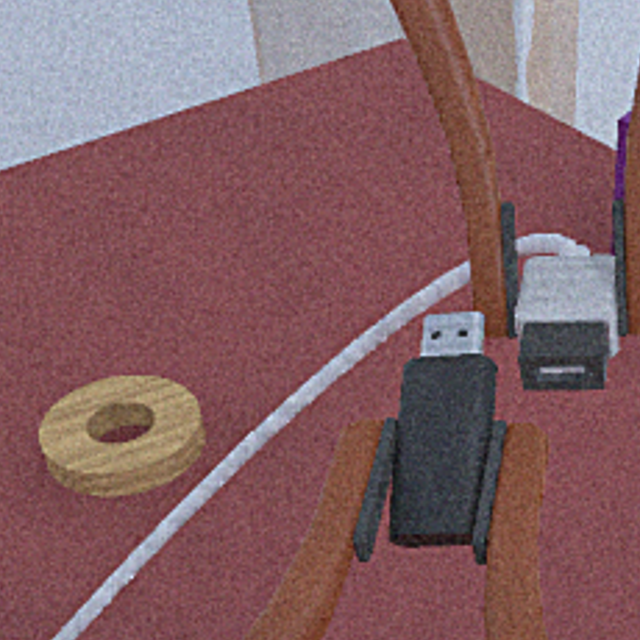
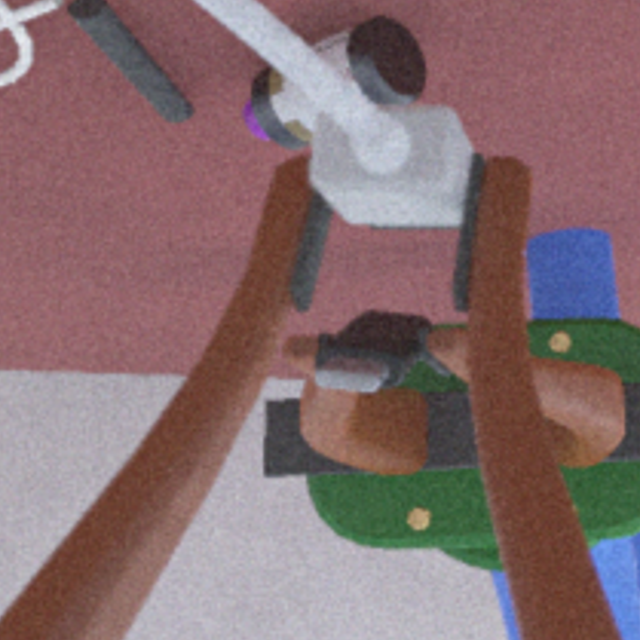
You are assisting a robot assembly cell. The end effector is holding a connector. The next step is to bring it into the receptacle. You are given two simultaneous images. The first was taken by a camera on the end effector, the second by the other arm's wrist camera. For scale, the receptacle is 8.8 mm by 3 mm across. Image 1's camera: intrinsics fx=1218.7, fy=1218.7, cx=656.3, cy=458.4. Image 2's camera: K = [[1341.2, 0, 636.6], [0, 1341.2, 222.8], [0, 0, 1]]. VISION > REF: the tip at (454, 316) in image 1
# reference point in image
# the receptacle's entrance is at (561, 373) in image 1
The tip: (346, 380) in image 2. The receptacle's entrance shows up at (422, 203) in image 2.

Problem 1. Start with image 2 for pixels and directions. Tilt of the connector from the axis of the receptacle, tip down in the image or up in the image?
down
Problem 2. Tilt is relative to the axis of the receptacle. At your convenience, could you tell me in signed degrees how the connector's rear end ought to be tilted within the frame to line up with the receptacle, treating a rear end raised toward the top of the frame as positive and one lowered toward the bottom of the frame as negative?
-22°
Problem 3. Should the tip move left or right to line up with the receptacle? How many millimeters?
right, 11.2 mm
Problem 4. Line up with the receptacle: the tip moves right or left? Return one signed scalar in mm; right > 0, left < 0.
11.2
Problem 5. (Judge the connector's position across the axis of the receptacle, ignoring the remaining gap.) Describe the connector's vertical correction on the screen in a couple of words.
Move it up
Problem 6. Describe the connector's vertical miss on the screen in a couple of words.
Too far down
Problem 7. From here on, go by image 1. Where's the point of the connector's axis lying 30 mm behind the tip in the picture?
(436, 530)
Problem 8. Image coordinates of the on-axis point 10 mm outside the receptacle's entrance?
(555, 419)
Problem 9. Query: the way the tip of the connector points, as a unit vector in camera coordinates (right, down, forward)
[0.01, -0.93, 0.38]
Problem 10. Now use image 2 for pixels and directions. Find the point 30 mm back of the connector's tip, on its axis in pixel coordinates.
(393, 330)
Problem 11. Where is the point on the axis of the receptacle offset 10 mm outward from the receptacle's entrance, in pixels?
(435, 222)
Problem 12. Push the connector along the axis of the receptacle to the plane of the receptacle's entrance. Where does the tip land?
(323, 368)
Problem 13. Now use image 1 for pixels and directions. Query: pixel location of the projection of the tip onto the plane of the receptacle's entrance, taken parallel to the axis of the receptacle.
(467, 263)
